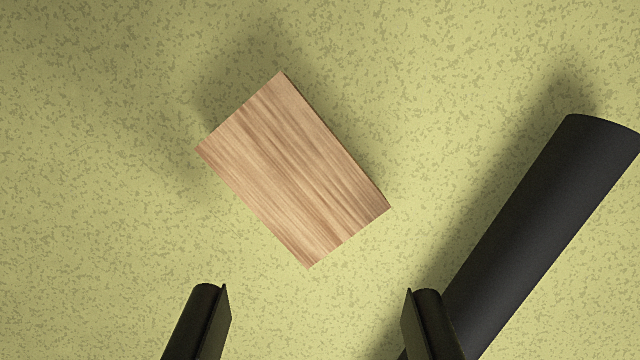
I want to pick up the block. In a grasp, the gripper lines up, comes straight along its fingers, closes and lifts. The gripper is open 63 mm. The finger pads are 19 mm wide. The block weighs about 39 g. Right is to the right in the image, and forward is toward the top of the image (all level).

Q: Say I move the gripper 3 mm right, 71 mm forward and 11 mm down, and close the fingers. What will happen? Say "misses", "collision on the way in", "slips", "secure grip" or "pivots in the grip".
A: misses
